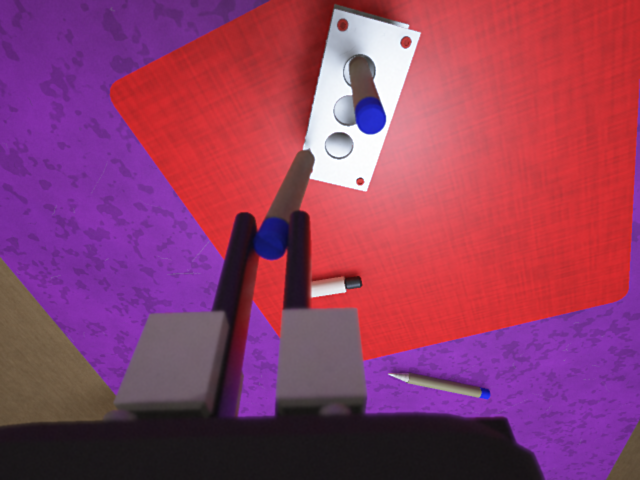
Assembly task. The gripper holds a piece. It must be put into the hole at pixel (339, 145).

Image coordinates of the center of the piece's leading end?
(309, 149)
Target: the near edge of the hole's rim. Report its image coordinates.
(340, 132)
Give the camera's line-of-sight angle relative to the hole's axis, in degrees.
21.1°
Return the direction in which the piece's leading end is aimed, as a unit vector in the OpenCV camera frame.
[0.09, -0.48, 0.87]
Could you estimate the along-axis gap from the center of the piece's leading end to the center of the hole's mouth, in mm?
1.2 mm
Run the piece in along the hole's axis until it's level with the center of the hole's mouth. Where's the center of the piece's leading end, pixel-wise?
(309, 148)
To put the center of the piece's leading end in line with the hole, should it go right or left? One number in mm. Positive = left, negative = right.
-16.8
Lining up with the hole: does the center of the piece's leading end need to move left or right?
Right
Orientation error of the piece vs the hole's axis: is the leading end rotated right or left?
Right
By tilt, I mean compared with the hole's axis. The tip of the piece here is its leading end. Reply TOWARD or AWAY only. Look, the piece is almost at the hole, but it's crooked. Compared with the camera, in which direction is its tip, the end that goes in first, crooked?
AWAY
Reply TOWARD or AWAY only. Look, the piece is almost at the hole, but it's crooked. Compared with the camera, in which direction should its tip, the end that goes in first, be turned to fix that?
TOWARD
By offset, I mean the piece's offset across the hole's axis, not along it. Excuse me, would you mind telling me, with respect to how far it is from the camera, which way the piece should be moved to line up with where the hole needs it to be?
Nearer the camera
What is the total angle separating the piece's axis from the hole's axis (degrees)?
7.0°
